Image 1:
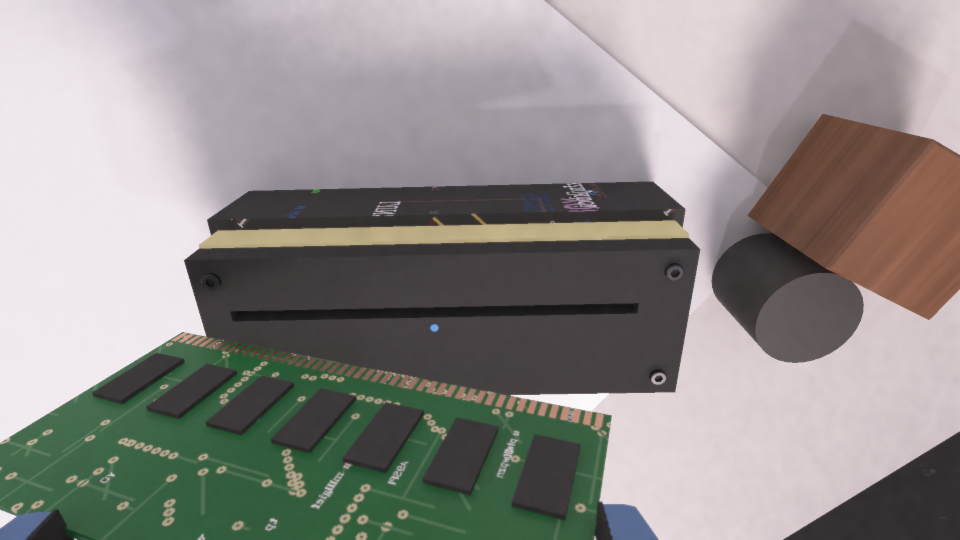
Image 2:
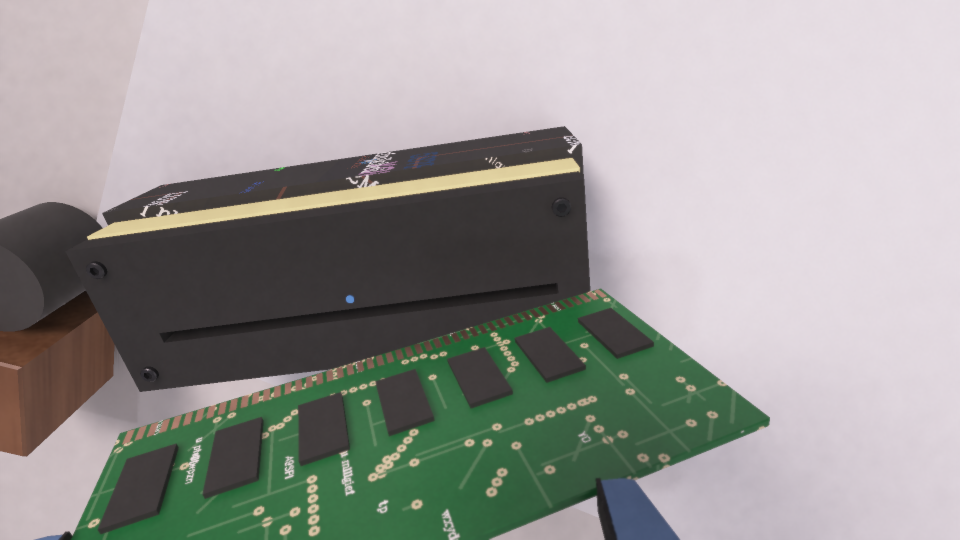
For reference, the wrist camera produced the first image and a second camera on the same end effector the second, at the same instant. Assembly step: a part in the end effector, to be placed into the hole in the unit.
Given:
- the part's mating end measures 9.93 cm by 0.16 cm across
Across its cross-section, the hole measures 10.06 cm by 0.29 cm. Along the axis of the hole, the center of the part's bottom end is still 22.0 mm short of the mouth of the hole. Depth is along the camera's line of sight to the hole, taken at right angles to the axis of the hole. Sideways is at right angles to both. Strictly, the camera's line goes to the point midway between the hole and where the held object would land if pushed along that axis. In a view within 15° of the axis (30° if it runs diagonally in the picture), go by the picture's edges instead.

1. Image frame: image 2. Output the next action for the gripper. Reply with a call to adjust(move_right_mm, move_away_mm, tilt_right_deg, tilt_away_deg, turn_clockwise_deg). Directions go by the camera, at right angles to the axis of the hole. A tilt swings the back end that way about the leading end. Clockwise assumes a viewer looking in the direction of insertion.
adjust(-10.0, 7.0, -16, 9, 0)

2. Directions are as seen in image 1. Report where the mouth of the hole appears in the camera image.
(433, 312)

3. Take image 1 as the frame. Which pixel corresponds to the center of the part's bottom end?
(367, 370)

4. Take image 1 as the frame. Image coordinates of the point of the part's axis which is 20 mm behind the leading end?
(309, 434)

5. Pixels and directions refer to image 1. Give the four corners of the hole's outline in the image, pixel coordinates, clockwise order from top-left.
(235, 311), (633, 303), (631, 313), (238, 321)

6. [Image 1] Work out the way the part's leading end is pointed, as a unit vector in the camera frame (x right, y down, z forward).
[0.32, -0.40, 0.86]

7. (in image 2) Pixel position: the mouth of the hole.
(354, 313)

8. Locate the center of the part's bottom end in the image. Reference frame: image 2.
(387, 355)

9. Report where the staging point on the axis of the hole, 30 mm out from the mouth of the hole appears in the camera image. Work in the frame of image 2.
(320, 391)

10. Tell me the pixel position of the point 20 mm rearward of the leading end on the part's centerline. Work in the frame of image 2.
(405, 416)

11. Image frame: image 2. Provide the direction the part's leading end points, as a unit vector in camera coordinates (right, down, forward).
[-0.31, -0.37, 0.87]

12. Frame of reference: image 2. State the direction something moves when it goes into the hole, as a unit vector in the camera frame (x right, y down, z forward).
[0.00, -0.42, 0.91]

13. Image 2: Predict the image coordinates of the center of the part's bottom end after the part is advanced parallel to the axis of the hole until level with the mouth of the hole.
(401, 304)

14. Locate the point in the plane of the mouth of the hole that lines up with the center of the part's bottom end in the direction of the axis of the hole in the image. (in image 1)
(384, 317)
